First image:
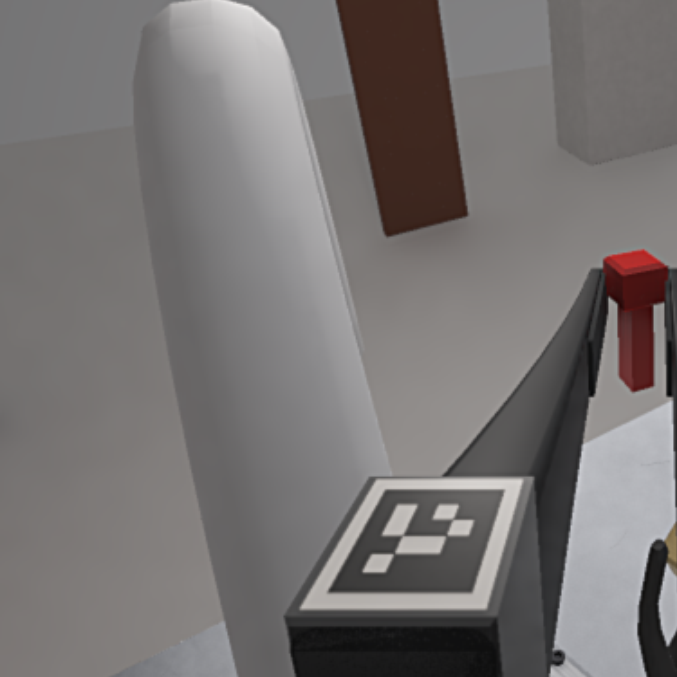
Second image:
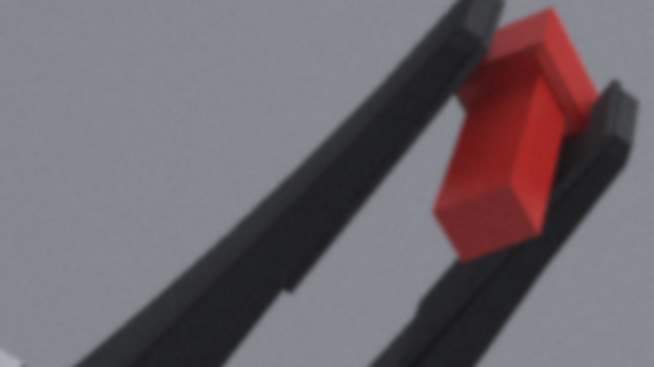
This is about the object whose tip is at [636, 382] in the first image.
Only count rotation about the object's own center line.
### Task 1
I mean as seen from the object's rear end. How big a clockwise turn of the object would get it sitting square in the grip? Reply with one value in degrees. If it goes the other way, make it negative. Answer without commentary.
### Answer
+28
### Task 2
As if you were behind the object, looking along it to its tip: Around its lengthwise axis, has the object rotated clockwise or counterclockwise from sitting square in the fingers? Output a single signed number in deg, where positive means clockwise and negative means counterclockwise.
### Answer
-28
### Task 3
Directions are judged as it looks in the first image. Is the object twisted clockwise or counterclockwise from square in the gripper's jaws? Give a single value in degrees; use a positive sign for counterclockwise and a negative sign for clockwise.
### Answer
+28
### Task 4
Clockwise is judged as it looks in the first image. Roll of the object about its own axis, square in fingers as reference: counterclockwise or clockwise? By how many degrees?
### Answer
28° counterclockwise
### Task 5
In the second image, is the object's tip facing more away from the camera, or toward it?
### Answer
Toward
